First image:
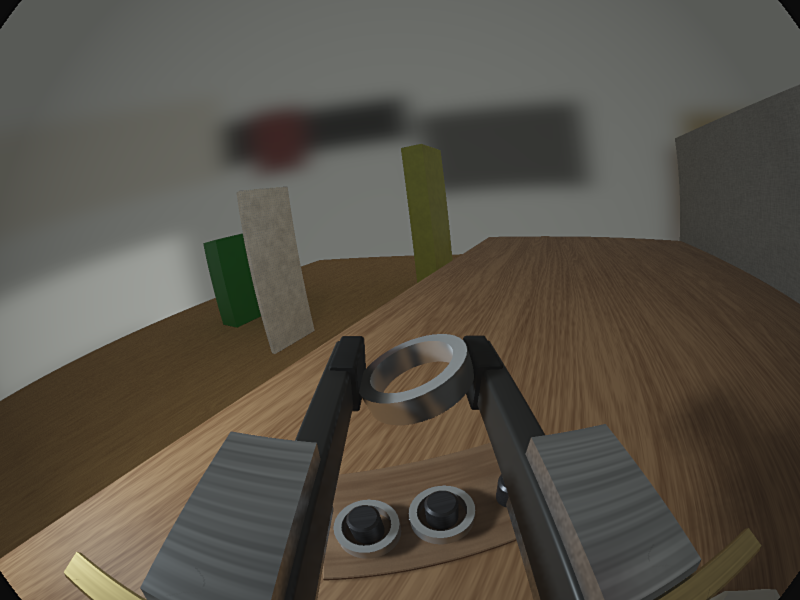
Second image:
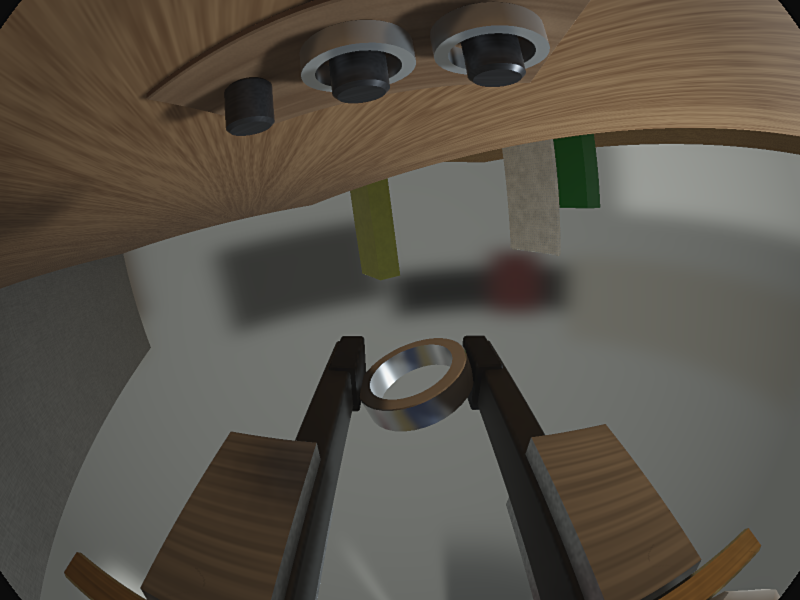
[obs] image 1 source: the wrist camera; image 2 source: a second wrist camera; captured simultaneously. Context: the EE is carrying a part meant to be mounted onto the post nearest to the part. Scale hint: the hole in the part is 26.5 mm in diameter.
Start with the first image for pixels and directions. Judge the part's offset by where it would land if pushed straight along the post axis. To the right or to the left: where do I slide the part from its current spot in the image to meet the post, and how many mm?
To the right, 3.9 mm

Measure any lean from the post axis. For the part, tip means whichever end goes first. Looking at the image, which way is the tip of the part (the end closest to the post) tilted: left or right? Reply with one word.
right

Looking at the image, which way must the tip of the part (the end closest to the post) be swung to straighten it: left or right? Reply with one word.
left

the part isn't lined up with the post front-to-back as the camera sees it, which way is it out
forward, toward the camera
